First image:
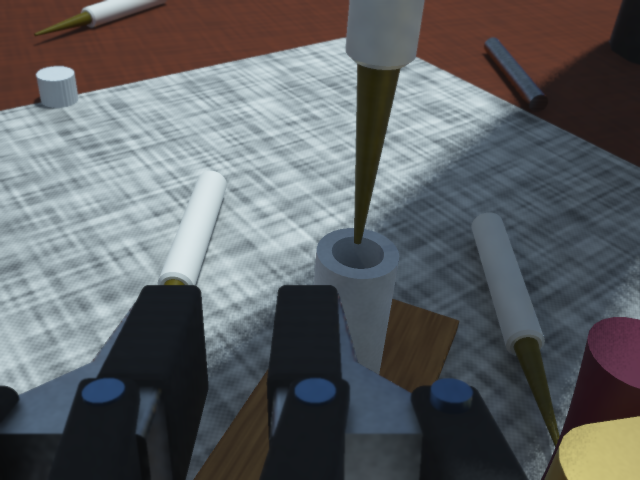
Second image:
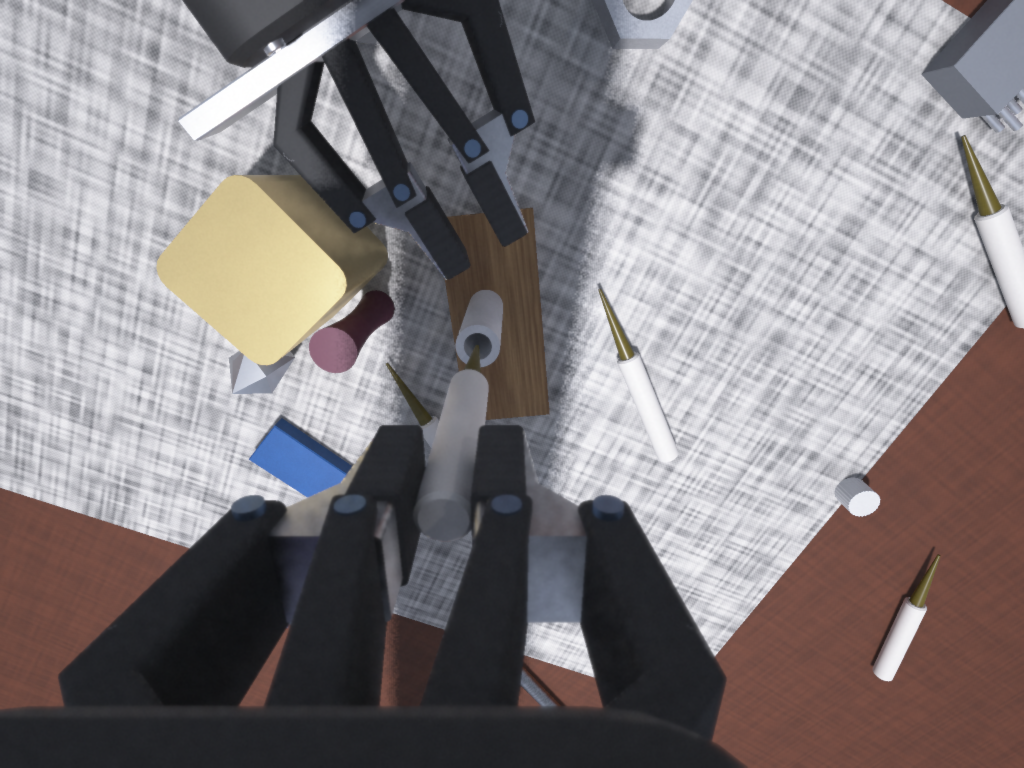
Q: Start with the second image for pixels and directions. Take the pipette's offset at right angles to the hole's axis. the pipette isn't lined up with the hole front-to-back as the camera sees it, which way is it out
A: forward, toward the camera
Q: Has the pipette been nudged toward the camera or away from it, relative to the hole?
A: Toward it
